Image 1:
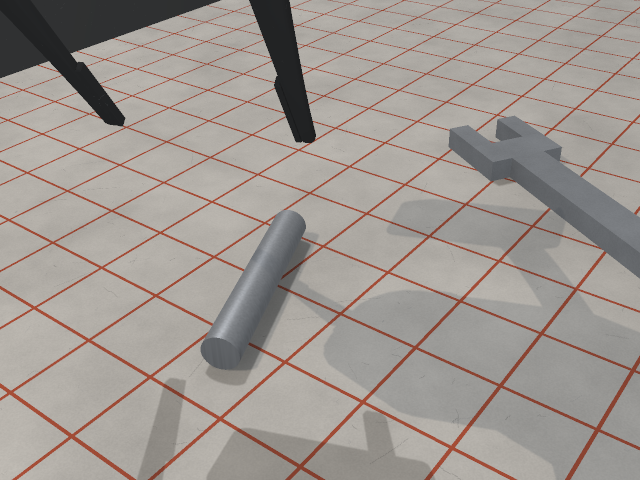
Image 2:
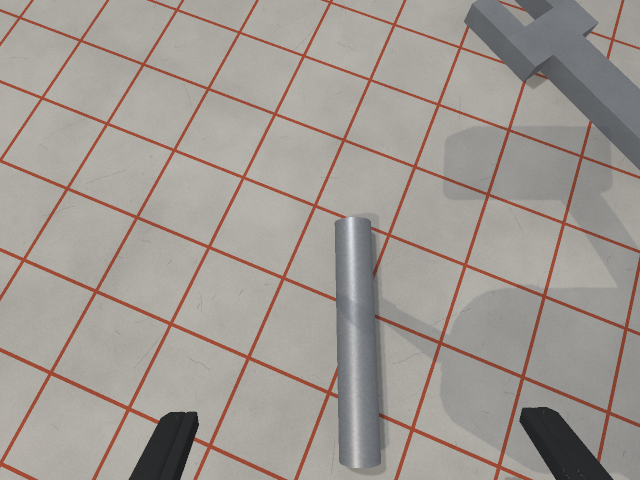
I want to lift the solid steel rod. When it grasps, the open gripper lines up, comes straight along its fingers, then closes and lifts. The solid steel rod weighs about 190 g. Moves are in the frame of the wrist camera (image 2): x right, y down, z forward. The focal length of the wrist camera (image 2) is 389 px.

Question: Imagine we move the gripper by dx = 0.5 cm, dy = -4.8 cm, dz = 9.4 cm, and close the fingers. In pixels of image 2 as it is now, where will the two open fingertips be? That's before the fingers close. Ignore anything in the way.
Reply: [273, 220] and [427, 219]

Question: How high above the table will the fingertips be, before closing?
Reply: 1.4 cm

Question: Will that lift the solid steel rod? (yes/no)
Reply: no

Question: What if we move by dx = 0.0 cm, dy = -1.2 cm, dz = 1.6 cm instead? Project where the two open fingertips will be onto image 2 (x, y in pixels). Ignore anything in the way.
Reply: [217, 344] and [488, 341]

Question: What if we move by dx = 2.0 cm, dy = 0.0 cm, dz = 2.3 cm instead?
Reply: [296, 379] and [548, 376]

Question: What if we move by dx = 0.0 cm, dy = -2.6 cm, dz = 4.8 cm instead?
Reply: [242, 276] and [448, 275]

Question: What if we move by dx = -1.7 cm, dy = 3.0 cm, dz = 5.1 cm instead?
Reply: [196, 437] and [398, 434]

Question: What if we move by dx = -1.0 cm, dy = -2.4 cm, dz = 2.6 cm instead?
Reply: [191, 292] and [437, 290]
